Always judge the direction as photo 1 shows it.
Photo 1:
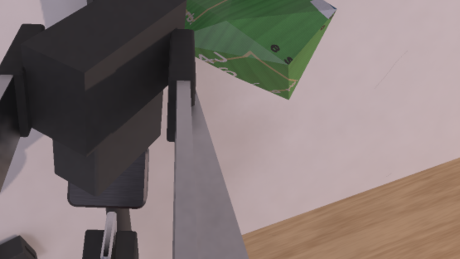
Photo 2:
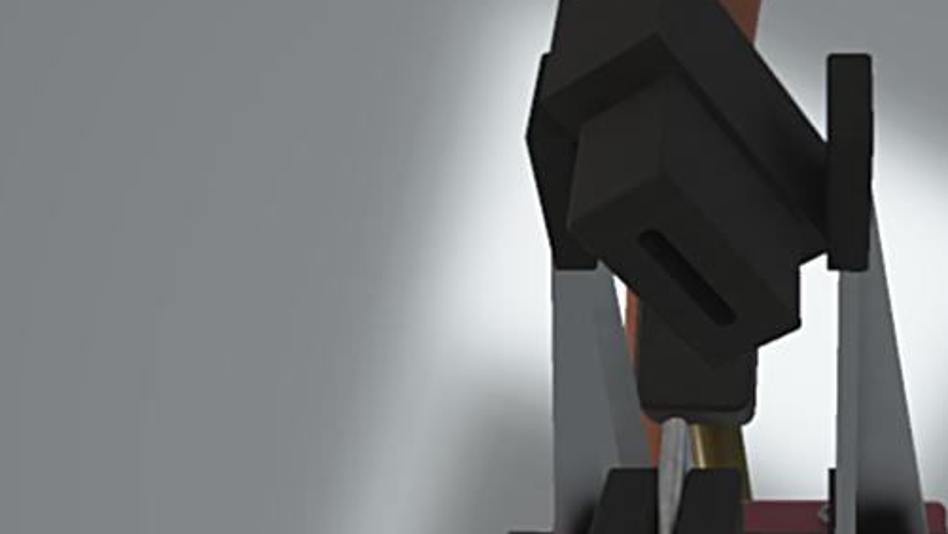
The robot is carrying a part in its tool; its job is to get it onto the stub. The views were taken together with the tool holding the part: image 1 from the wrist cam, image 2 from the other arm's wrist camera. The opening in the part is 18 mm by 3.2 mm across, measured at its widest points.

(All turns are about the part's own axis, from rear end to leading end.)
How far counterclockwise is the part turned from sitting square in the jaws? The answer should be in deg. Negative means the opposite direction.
-32
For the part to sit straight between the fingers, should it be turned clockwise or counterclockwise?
Counterclockwise
